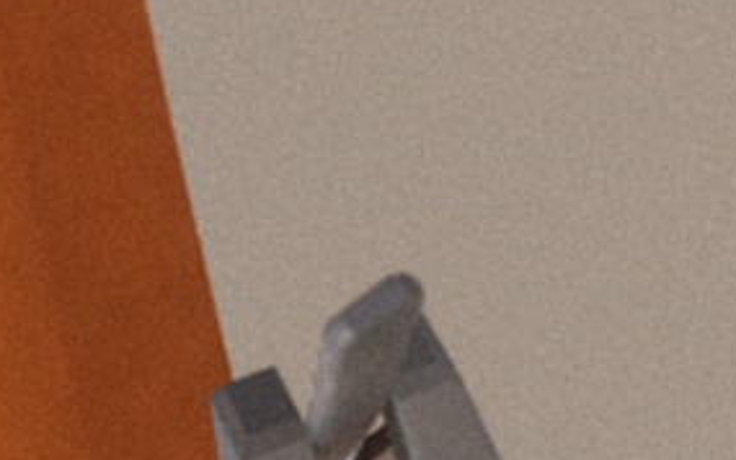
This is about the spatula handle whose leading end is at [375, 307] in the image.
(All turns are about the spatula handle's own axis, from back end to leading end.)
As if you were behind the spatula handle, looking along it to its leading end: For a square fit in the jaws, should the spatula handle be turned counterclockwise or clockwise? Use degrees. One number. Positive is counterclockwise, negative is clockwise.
+16
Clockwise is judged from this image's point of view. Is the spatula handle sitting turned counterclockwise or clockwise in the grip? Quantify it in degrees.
Counterclockwise, 16 deg
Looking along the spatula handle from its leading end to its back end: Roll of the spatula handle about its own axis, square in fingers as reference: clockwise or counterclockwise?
Counterclockwise
